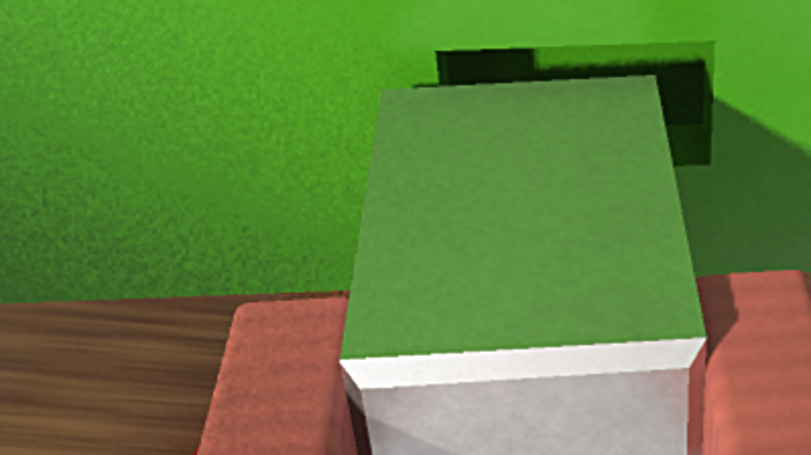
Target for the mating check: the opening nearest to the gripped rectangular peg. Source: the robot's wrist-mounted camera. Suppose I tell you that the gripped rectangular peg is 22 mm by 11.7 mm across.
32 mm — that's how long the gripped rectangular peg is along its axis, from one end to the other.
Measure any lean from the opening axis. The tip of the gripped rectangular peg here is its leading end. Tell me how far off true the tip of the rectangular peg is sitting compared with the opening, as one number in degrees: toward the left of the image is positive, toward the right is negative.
2°
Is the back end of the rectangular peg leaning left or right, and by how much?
Right, 2°
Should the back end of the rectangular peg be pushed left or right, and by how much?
Left, 2°
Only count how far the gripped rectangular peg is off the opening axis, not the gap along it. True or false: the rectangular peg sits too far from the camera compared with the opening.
True
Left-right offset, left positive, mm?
4.6 mm
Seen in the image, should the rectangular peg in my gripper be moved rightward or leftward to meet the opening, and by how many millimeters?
Rightward, 4.6 mm
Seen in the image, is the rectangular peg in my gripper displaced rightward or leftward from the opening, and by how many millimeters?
Leftward, 4.6 mm
